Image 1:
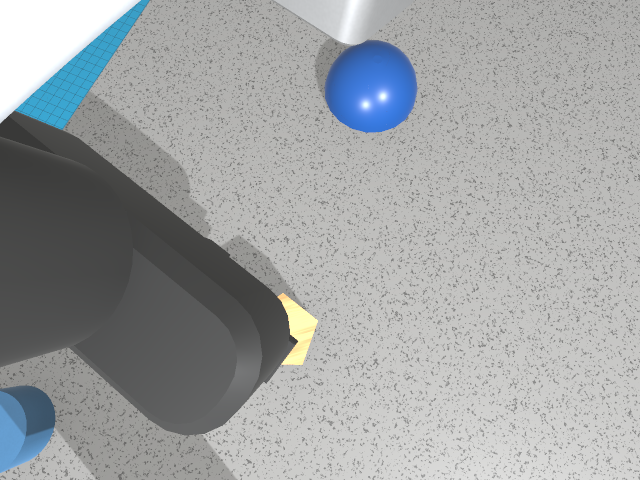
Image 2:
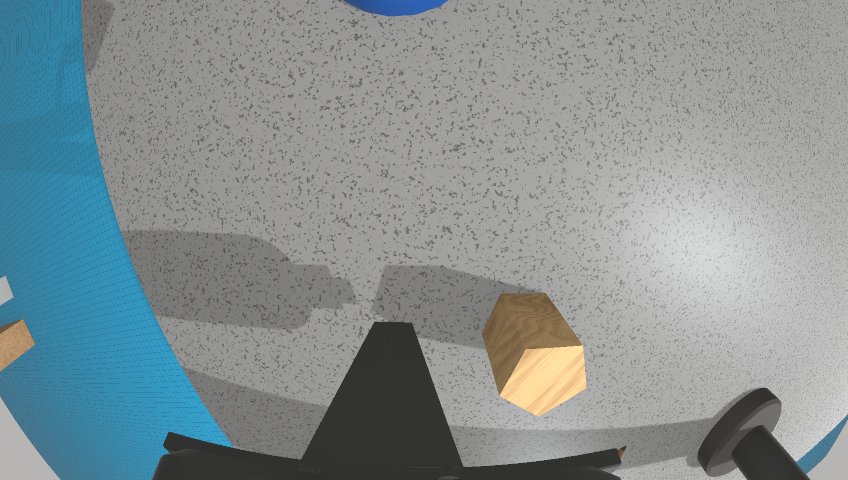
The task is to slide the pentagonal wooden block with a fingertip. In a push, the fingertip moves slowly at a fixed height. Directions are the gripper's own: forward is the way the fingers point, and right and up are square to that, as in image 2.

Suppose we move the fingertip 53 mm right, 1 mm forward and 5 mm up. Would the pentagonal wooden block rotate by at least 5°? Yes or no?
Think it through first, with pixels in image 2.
The push goes from [393, 330] to [529, 317].
In image 2, it goes mostly right.
The center of mass is at [532, 348].
The push's line passes above the center of mass.
Pushing right, above the center of mass, turns it clockwise.
Answer: Yes

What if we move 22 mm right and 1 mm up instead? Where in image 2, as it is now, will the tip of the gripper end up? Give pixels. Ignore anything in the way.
[449, 329]

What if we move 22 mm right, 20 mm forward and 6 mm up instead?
[448, 286]
